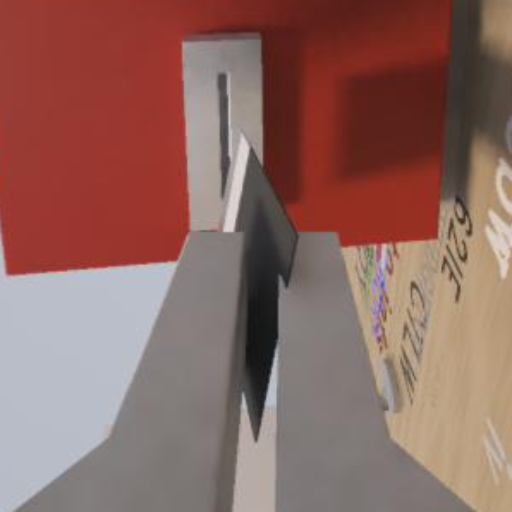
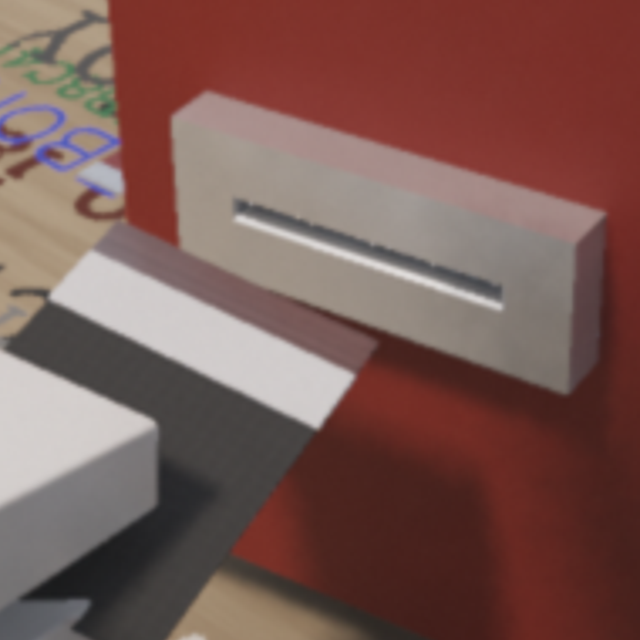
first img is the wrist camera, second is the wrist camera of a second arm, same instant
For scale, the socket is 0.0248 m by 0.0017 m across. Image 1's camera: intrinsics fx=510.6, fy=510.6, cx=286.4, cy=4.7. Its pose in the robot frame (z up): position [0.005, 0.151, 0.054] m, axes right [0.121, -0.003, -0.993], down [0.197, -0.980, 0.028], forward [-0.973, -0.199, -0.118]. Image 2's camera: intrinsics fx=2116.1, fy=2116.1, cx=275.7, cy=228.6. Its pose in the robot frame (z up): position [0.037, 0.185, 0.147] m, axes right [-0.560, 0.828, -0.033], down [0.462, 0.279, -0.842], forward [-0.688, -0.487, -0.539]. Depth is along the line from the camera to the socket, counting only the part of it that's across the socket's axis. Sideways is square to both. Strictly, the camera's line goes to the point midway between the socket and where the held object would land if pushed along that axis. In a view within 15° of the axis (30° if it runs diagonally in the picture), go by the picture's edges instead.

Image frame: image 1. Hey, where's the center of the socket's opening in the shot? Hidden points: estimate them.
[224, 138]

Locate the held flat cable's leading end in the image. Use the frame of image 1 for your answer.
[226, 191]

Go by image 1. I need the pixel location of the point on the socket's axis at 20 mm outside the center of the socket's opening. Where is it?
[225, 200]

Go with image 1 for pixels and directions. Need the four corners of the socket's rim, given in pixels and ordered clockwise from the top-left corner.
[218, 74], [227, 73], [230, 199], [222, 199]

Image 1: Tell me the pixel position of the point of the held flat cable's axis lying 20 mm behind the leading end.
[250, 261]

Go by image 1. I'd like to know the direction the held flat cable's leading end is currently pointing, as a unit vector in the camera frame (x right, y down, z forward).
[-0.27, -0.12, 0.96]

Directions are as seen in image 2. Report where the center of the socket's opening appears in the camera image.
[363, 251]

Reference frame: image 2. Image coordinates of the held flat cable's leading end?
[245, 281]

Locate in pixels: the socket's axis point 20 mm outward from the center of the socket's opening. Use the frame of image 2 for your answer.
[218, 379]

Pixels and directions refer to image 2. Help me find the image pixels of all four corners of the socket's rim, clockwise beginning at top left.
[235, 200], [500, 288], [499, 306], [236, 217]

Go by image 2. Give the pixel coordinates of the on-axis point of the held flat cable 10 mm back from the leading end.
[179, 363]

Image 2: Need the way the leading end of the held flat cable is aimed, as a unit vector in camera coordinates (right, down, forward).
[0.49, -0.60, 0.63]

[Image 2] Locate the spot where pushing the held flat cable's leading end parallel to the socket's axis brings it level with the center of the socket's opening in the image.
[303, 232]

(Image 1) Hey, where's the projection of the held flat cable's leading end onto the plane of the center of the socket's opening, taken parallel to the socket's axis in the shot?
[226, 166]

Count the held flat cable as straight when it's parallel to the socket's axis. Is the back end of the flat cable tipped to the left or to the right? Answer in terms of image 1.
right

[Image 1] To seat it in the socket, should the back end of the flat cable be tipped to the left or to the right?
left

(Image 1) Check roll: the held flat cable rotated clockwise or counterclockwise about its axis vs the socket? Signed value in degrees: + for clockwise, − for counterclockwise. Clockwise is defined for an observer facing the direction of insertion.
+12

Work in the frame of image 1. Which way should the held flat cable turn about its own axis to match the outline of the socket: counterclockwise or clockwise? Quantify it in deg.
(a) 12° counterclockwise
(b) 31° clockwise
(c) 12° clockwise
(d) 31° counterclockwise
a

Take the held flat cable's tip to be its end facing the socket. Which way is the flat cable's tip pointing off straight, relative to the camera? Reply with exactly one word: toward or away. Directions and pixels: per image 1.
away

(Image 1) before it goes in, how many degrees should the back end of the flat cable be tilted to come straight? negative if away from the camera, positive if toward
-4°

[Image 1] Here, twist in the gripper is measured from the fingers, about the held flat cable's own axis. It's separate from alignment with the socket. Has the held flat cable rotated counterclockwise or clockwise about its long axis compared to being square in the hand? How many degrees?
11° clockwise

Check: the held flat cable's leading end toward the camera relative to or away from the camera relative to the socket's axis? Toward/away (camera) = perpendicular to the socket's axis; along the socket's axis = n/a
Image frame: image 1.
Away

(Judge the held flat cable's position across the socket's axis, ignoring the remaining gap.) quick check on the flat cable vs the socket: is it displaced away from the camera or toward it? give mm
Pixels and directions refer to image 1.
away from the camera, 5.7 mm
